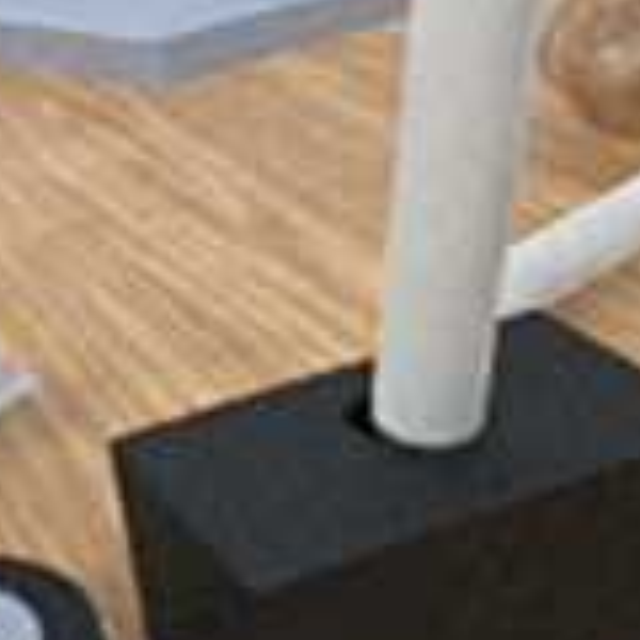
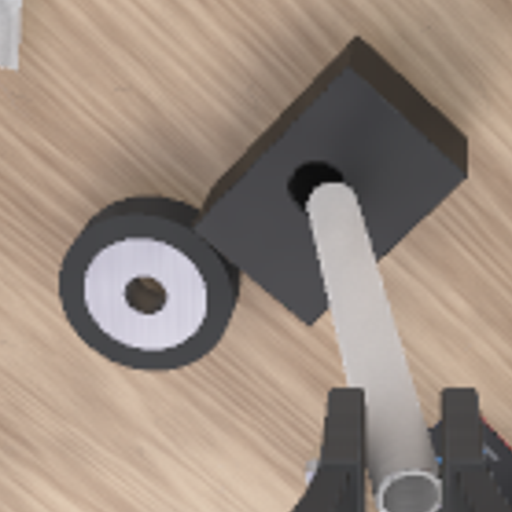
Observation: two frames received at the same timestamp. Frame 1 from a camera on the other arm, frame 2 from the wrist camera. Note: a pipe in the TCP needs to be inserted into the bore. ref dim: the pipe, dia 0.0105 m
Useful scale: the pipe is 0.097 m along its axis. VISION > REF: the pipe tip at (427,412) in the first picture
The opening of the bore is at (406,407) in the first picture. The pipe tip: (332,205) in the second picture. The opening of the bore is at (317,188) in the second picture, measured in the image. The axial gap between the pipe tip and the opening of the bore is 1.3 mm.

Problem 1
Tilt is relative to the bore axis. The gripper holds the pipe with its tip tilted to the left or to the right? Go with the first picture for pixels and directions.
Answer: The tip is tilted to the left.
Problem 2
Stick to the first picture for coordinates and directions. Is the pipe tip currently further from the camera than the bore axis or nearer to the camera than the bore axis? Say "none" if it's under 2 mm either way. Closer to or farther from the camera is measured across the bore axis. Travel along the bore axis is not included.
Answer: Nearer
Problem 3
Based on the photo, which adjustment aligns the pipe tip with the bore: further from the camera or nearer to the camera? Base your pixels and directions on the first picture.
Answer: Further
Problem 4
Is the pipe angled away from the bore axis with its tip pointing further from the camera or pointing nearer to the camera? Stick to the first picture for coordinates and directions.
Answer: Further
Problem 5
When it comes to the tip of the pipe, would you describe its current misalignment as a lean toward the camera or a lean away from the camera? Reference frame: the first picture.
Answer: Away
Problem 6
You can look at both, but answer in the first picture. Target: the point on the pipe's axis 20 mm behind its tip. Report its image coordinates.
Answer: (450,226)
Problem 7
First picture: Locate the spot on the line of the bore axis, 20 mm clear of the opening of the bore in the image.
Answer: (388,213)
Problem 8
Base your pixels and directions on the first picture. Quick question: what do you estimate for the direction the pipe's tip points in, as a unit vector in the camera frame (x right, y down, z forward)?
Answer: [-0.09, 0.71, 0.70]
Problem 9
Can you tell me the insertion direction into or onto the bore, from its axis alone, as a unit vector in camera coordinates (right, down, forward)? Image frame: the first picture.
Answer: [0.08, 0.81, 0.59]
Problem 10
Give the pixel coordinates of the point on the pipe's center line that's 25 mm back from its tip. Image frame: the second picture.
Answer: (347,261)
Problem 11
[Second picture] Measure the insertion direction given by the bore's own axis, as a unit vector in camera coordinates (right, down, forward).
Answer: [0.04, -0.44, 0.90]
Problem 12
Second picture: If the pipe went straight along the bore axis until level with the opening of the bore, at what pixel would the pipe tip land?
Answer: (333,202)
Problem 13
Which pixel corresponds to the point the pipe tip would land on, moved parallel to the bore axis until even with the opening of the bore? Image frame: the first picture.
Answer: (428,424)
